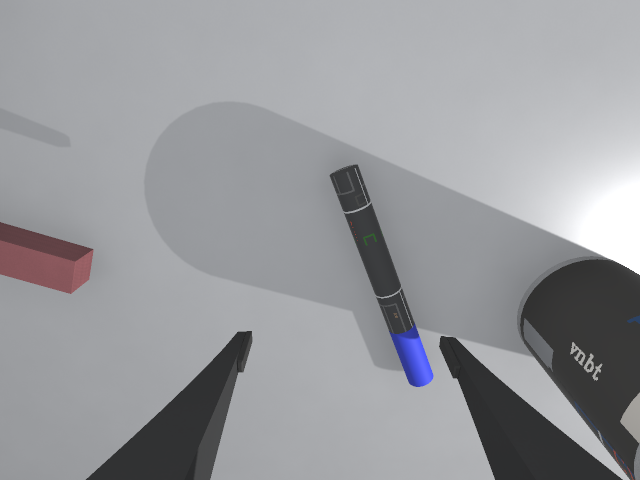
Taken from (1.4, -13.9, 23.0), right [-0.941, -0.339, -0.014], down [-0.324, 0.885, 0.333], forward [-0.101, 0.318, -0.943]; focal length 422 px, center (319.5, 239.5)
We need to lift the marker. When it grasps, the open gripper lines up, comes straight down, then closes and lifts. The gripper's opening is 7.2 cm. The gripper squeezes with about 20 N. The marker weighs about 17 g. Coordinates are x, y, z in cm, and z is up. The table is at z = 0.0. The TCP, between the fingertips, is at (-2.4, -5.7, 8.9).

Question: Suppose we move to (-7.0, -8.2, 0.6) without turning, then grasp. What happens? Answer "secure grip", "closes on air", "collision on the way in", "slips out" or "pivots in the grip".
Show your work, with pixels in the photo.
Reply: Open fingertips: (368, 243) and (496, 246)
Their height above the table: 0.6 cm
Way in: a finger hits the marker at (369, 245).
Answer: collision on the way in

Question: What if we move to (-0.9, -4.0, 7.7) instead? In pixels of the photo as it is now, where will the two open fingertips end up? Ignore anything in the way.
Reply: (212, 342) and (382, 347)

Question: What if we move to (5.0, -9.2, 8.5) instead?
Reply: (82, 185) and (286, 190)

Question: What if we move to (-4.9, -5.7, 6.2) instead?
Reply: (315, 319) and (474, 323)

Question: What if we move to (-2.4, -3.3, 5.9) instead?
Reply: (248, 343) and (400, 347)
